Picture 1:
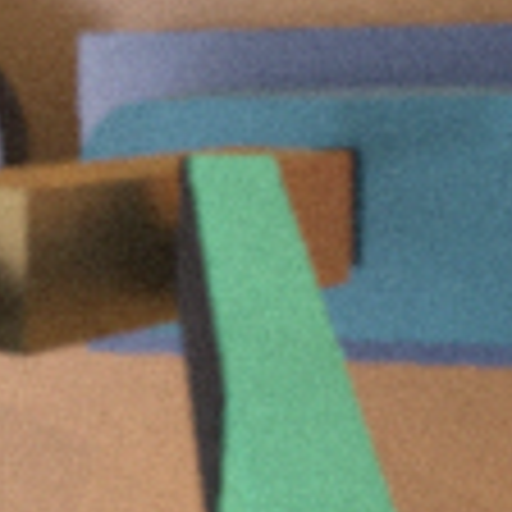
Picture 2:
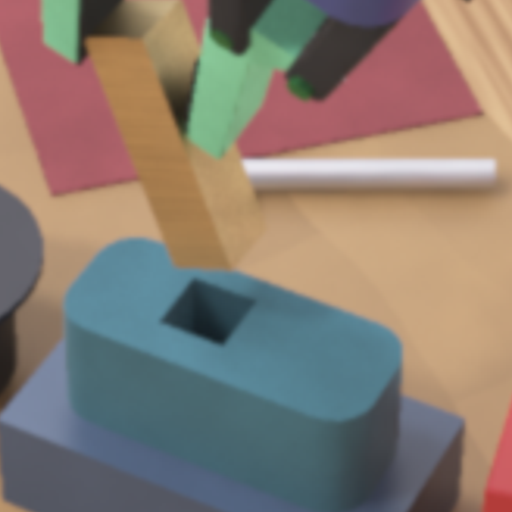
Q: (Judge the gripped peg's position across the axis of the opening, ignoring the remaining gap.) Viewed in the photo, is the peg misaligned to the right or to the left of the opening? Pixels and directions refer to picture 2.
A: Right

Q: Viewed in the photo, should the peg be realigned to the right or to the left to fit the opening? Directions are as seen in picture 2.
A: Left

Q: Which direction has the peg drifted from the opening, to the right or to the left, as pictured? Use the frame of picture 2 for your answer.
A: It has drifted to the right.

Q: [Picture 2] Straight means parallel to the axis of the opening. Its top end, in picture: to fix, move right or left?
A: right

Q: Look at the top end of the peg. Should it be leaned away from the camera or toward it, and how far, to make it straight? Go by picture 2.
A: Toward the camera, 11 degrees

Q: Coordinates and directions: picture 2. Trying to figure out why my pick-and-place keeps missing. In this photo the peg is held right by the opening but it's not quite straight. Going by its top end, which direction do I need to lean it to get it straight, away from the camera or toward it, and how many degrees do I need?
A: Toward the camera, 11°

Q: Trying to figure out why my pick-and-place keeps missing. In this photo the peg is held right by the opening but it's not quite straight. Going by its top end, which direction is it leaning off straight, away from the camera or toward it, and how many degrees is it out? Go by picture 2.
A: Away from the camera, 11°
